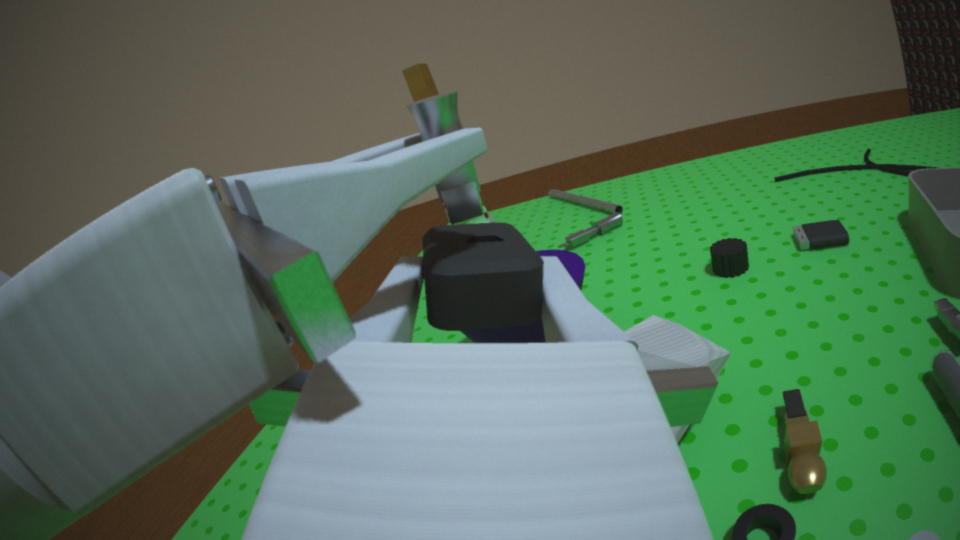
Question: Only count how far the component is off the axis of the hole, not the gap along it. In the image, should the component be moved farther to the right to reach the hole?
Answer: Yes
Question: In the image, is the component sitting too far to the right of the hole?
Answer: No
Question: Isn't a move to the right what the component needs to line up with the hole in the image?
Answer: Yes
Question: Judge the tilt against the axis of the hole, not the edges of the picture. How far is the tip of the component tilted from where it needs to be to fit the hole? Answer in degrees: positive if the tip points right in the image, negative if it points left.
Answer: +13°
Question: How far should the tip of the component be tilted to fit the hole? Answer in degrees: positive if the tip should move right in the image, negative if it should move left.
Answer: -13°
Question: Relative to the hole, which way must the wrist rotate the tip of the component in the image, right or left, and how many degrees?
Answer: Left, 13 degrees
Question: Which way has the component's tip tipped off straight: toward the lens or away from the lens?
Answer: Away from the lens, by 8°.
